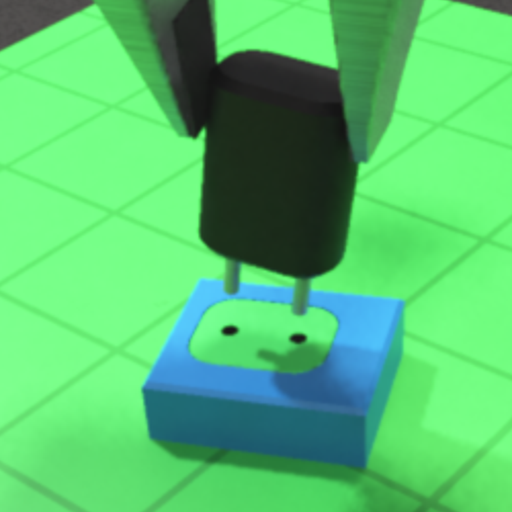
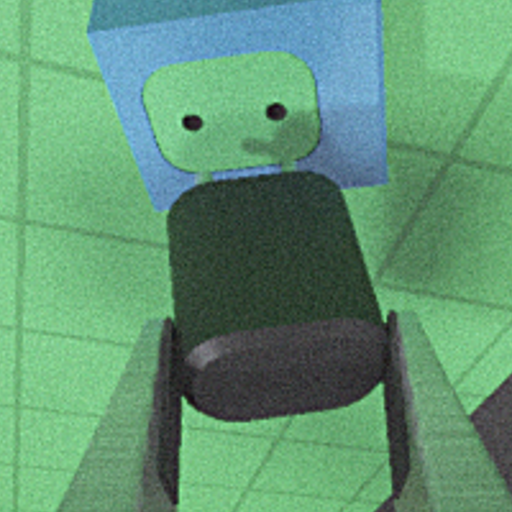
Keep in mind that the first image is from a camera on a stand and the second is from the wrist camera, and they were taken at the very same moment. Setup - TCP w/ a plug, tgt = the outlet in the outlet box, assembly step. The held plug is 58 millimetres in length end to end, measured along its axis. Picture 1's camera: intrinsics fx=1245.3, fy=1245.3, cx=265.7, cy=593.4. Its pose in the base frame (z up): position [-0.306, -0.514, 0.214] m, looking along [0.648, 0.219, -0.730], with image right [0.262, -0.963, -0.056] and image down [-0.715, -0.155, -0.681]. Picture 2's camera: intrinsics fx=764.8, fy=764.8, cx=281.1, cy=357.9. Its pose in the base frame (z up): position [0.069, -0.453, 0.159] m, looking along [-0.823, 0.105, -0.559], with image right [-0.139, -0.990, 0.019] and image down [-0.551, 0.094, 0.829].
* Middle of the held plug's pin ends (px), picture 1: (264, 302)
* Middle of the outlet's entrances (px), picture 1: (263, 334)
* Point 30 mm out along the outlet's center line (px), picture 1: (256, 234)
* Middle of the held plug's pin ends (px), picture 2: (247, 172)
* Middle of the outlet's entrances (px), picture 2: (234, 117)
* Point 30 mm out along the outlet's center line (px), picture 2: (231, 214)
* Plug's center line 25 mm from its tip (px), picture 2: (262, 249)
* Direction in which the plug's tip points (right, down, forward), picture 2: [-0.15, -0.76, 0.63]
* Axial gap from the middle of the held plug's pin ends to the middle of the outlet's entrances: 13 mm
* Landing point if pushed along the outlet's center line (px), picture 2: (247, 132)
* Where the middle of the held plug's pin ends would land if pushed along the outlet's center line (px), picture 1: (267, 345)

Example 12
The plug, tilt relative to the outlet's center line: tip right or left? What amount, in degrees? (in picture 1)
9.1° left

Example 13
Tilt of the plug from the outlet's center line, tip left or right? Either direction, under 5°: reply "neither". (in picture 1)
Left

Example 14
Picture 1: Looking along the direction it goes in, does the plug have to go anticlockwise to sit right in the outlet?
Yes

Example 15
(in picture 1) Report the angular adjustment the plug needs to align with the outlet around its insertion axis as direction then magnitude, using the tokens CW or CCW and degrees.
CCW 6.7

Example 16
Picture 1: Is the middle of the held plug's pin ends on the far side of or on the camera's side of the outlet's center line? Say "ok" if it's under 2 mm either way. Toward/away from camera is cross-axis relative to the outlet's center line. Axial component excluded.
Camera's side

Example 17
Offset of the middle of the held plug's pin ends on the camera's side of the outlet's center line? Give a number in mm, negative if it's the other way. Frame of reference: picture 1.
5

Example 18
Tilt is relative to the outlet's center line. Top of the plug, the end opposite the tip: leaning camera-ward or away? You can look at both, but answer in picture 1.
Away

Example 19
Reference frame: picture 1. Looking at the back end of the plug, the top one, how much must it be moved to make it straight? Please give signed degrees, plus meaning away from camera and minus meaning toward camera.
-1.8°

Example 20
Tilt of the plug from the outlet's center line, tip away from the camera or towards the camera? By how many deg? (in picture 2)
6.0° away

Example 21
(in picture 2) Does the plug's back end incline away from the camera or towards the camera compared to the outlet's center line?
Towards
